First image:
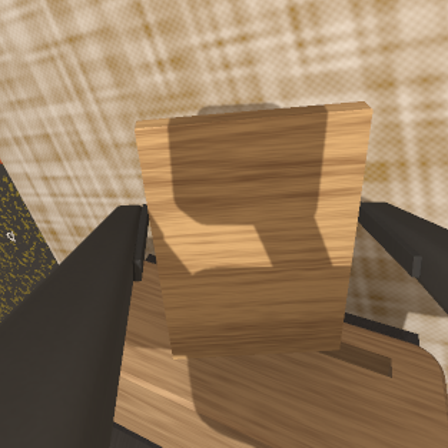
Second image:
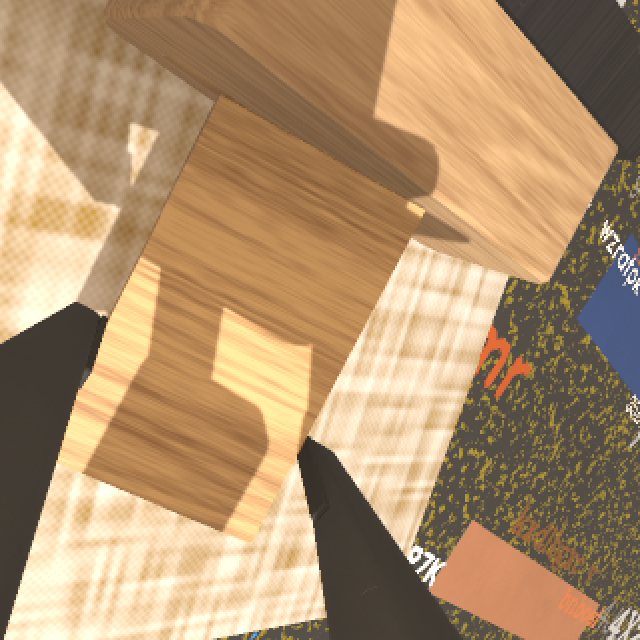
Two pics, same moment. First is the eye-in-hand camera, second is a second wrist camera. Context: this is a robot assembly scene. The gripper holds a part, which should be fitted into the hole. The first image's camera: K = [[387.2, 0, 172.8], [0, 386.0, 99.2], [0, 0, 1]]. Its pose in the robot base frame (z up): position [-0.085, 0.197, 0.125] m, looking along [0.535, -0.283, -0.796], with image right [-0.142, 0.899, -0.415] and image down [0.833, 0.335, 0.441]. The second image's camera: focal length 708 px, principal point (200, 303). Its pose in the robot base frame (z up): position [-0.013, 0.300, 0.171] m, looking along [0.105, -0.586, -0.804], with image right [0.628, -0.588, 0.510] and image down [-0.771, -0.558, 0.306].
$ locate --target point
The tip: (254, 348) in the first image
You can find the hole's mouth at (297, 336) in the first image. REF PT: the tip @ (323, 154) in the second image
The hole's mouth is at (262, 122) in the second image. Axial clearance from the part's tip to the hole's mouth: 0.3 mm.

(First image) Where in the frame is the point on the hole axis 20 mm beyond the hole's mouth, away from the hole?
(299, 295)

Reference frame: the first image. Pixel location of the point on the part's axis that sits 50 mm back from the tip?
(252, 232)

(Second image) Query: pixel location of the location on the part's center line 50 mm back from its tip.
(220, 357)

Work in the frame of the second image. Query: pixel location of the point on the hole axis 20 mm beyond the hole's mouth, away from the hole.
(221, 205)

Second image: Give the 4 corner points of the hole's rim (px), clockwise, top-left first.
(161, 55), (175, 56), (347, 178), (330, 174)

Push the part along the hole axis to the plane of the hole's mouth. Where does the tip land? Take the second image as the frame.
(324, 153)

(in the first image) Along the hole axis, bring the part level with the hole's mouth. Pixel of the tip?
(254, 349)

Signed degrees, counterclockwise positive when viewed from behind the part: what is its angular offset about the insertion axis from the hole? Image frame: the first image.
+24

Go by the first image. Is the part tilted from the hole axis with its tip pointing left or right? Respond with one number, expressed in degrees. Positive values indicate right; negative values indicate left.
0

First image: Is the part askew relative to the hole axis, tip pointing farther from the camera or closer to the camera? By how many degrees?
0°

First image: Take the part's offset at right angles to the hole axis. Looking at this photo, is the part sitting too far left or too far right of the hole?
It's sitting too far left.

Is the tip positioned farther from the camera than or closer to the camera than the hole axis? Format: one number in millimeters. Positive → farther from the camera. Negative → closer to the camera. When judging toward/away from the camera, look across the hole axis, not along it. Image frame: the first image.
-6.7

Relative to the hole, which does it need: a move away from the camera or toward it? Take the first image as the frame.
away
